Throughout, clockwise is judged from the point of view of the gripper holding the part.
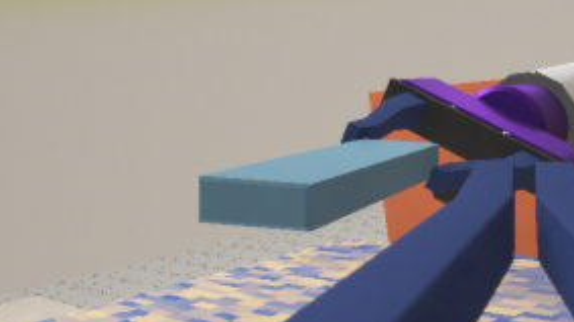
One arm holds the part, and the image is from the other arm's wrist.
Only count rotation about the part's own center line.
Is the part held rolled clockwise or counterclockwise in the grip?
Clockwise
